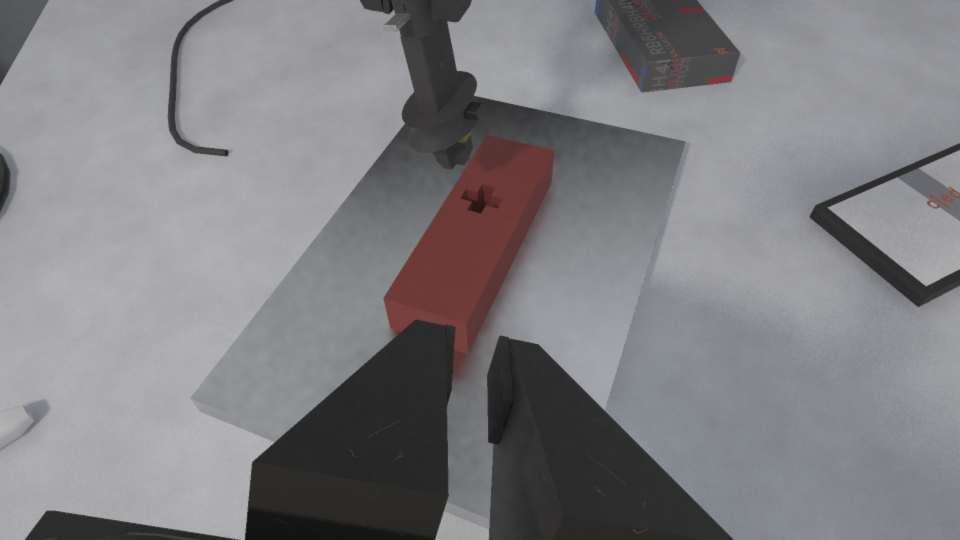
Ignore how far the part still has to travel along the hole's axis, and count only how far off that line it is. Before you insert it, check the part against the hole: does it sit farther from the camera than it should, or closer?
Closer
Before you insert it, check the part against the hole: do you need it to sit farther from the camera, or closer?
Farther
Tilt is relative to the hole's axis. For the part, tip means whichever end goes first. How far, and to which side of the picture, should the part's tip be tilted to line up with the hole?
7° to the left
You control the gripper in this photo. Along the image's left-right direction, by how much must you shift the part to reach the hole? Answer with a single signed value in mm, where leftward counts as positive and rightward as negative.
-10 mm
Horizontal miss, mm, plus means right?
-10 mm
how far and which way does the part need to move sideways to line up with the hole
10 mm right
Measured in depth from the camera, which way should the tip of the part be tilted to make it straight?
Away from the camera
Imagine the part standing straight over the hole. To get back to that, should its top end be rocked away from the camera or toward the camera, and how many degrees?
Toward the camera, 4 degrees.
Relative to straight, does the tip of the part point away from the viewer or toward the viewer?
toward
